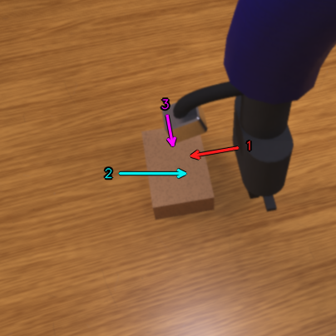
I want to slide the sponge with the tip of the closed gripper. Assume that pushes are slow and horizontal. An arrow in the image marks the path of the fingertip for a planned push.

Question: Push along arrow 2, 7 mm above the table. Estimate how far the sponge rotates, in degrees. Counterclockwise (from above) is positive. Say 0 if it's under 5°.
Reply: 0
